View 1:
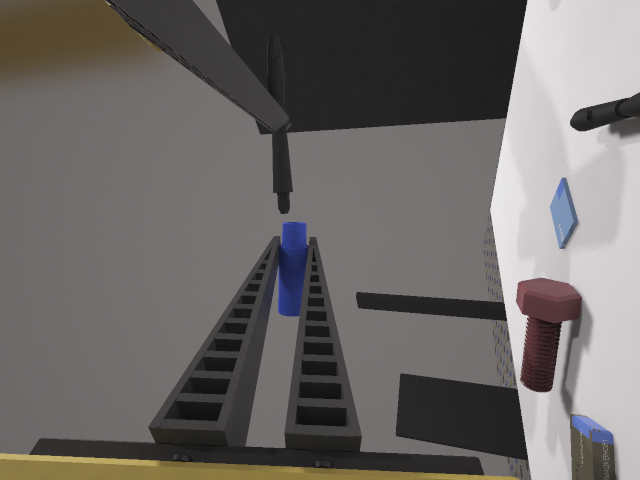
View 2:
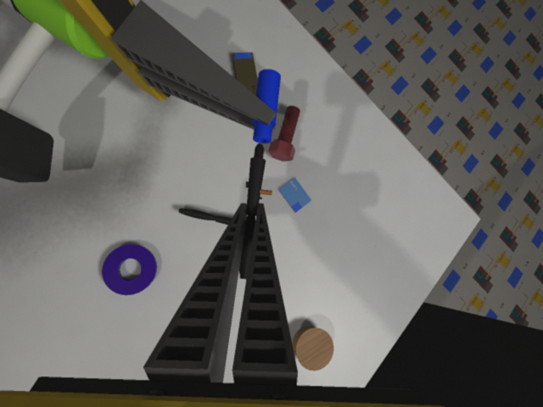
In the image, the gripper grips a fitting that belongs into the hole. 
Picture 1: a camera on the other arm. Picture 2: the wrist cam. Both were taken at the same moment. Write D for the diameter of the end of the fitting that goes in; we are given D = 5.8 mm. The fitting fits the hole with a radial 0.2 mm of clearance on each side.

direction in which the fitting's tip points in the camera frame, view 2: [0.11, -0.97, 0.21]
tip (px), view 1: (284, 213)
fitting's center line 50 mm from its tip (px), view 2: (250, 224)
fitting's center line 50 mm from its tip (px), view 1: (277, 106)
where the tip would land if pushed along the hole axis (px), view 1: (284, 222)
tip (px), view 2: (260, 144)
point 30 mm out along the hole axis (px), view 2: (256, 186)
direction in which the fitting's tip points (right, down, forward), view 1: [0.05, 0.99, 0.12]
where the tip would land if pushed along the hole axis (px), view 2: (260, 137)
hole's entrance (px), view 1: (294, 222)
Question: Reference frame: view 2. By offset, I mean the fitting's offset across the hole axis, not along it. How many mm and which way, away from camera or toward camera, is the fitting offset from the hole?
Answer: 4.9 mm toward the camera.
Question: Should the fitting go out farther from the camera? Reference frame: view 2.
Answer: Yes
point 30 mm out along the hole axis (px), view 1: (295, 159)
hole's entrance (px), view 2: (261, 140)
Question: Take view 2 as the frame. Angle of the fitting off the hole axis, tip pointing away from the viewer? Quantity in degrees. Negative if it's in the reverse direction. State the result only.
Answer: 5
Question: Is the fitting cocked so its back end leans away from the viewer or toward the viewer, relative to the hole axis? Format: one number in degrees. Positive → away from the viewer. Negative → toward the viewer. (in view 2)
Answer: -5
